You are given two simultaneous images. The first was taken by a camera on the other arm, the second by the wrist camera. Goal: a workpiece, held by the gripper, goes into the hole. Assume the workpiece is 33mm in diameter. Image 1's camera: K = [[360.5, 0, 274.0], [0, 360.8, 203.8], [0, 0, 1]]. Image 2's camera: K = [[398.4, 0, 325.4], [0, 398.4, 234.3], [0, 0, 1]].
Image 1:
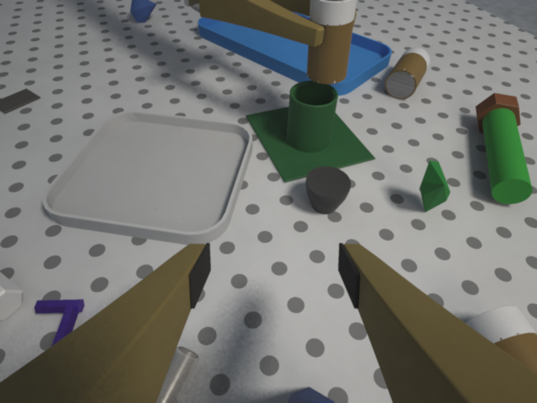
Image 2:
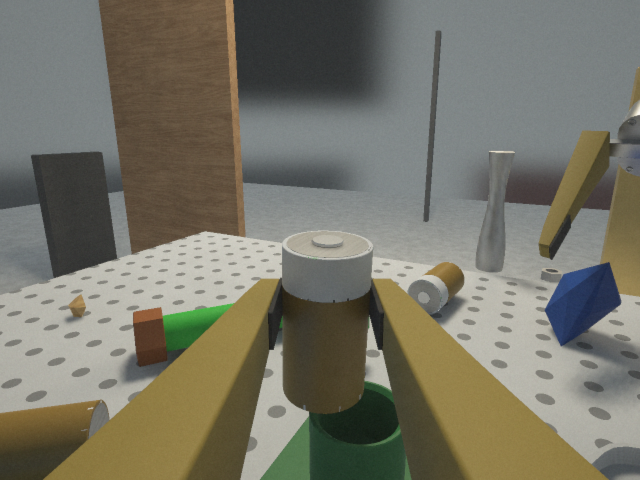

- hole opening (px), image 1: (313, 92)
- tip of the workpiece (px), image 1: (326, 74)
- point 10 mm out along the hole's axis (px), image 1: (315, 81)
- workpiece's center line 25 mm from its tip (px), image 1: (329, 44)
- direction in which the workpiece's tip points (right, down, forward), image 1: [0.02, 0.68, 0.74]
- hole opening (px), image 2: (358, 409)
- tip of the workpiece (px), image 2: (323, 385)
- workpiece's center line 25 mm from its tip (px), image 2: (324, 330)
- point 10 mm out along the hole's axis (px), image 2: (358, 388)
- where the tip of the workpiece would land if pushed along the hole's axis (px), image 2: (323, 408)
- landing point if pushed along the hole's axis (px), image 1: (324, 86)

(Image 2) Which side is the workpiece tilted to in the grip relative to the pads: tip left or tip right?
left

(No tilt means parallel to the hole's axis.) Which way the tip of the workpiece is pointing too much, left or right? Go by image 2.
It points too much to the left.

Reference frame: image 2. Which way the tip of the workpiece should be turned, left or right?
It should be turned to the right.

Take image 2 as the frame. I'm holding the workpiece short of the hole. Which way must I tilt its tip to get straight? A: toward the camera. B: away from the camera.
A

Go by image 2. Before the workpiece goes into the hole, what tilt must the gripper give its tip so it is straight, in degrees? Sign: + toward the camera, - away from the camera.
+2°
